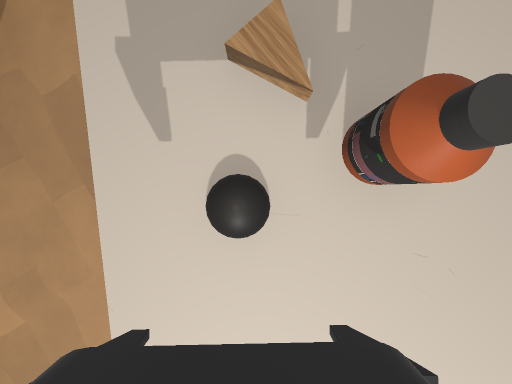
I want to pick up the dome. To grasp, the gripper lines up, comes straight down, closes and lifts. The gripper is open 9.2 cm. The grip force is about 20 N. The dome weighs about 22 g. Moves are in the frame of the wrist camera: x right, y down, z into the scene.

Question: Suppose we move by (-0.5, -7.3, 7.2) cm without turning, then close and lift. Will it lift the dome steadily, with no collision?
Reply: No

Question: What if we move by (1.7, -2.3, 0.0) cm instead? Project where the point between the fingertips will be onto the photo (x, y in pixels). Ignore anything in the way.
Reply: (272, 286)

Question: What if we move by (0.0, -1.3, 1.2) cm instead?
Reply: (240, 296)

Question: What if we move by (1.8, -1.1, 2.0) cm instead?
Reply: (272, 296)

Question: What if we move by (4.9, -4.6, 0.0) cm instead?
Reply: (334, 241)
